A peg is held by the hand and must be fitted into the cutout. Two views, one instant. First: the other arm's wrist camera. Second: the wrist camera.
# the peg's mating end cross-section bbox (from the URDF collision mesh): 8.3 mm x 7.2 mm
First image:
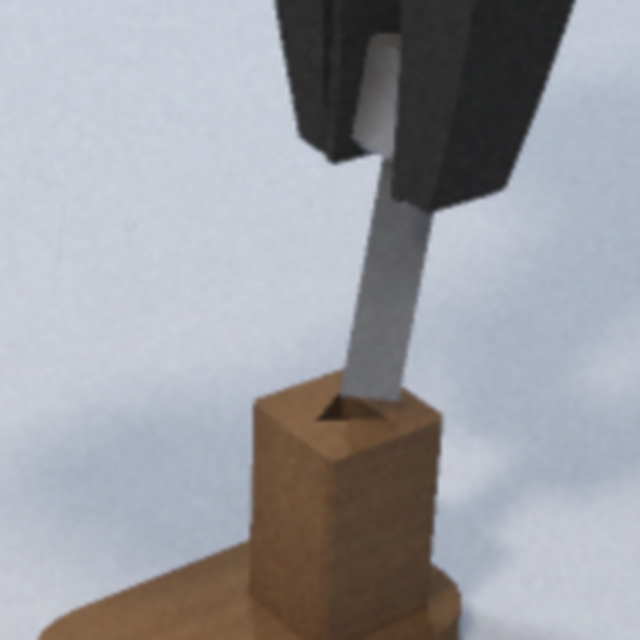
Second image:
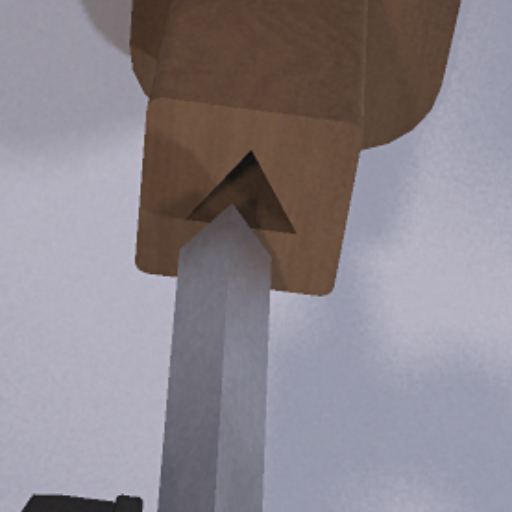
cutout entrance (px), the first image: (348, 408)
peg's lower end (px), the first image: (366, 391)
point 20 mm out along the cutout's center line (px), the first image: (356, 280)
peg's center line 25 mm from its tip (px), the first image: (398, 218)
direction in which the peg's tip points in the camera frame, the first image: [-0.19, 0.93, 0.31]
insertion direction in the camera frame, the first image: [-0.08, 0.87, 0.48]
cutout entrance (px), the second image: (244, 201)
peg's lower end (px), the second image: (227, 237)
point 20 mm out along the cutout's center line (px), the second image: (223, 360)
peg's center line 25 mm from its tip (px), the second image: (212, 489)
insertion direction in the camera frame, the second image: [0.07, -0.63, 0.78]
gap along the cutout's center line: 2.7 mm
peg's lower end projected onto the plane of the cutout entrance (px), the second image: (230, 218)
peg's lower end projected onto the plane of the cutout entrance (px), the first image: (365, 407)
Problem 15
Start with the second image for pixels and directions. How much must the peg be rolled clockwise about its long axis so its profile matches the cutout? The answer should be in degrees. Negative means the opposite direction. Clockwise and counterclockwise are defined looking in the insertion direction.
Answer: 0.0
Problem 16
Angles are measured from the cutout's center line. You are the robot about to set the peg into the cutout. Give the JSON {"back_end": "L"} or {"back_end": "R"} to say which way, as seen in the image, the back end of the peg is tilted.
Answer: {"back_end": "R"}
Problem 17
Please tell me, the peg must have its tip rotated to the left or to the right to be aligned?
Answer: To the right.
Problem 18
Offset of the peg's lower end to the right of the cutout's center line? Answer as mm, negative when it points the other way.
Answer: -1.0
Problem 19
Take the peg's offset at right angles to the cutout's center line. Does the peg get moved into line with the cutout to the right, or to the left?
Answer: right
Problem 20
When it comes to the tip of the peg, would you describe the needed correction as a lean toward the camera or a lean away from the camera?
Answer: Away
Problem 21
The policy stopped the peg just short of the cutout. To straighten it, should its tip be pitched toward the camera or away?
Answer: Its tip should be pitched away from the camera.
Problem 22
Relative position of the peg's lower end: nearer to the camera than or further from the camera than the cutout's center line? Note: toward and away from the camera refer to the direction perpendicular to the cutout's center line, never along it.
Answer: further
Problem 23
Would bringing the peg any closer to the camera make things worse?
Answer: No
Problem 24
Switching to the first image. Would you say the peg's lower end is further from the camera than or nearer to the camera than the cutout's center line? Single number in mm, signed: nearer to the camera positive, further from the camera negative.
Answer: -0.5
